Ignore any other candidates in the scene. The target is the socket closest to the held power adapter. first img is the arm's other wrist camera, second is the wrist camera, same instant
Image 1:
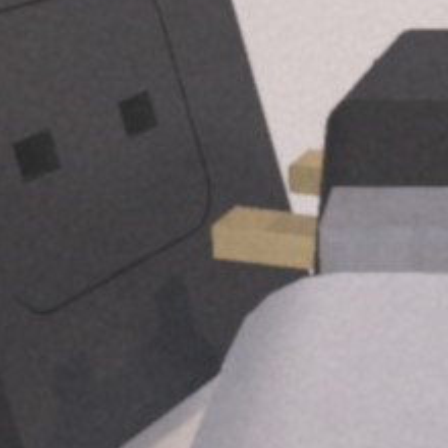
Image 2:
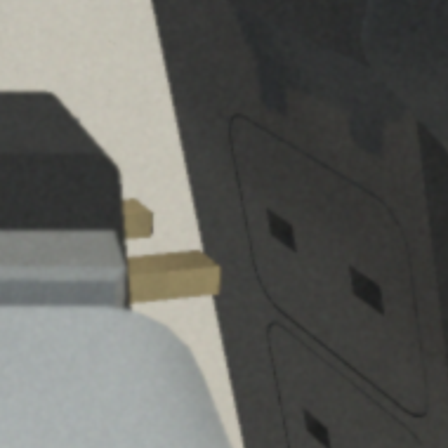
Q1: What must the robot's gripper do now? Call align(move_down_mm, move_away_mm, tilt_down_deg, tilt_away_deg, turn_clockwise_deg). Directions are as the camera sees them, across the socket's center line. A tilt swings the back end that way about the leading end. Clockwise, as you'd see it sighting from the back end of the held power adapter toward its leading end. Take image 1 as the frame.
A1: align(-12.4, -2.0, -16, -7, 4)
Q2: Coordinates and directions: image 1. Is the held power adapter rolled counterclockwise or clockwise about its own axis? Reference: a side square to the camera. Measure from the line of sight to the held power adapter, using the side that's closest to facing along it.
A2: counterclockwise
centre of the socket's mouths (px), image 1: [90, 134]
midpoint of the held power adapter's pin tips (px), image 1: [260, 199]
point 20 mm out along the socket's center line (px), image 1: [220, 106]
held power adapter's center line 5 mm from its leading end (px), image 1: [298, 203]
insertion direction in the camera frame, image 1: [-0.91, 0.19, 0.38]
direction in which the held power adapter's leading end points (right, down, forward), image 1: [-0.96, -0.08, 0.26]
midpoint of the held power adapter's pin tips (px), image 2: [177, 243]
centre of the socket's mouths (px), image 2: [321, 258]
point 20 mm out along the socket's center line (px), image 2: [204, 311]
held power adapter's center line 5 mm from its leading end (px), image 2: [144, 246]
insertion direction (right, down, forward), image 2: [0.91, -0.36, 0.21]
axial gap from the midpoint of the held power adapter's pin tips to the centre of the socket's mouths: 0.0219 m
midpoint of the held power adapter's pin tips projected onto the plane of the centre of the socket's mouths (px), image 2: [309, 186]
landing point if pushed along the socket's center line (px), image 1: [118, 226]
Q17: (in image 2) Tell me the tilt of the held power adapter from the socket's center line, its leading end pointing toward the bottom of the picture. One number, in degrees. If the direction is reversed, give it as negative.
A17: 16
